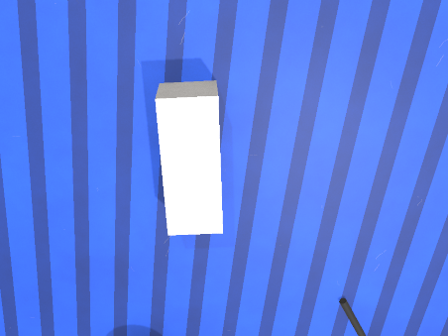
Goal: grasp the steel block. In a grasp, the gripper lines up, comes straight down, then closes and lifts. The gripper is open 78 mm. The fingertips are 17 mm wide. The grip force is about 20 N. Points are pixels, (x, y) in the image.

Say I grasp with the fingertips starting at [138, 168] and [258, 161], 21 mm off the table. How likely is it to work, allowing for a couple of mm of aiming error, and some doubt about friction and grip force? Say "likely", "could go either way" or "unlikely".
likely
